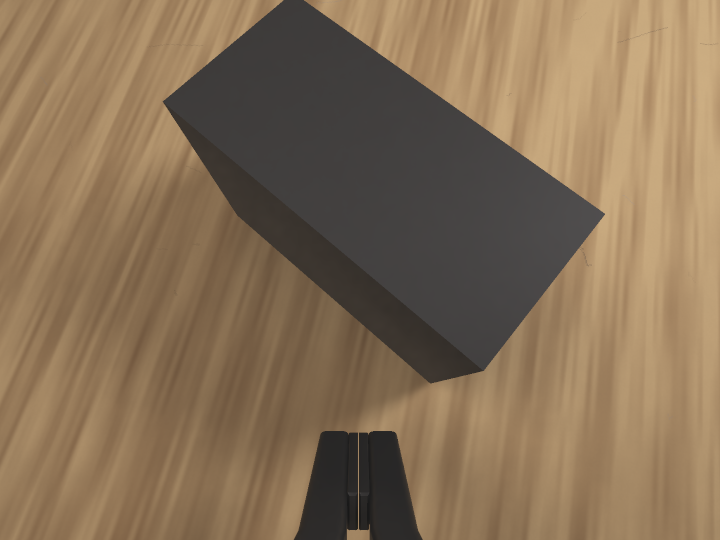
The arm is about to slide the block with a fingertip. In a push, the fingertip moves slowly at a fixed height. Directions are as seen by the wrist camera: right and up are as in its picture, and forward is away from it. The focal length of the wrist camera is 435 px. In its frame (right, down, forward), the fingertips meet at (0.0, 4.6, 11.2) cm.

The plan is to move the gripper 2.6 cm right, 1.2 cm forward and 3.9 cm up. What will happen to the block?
It slides, and turns counterclockwise by about 20° (seen from above).

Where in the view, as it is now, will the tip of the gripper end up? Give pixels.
(449, 293)

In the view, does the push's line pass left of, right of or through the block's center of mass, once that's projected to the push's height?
Right of it
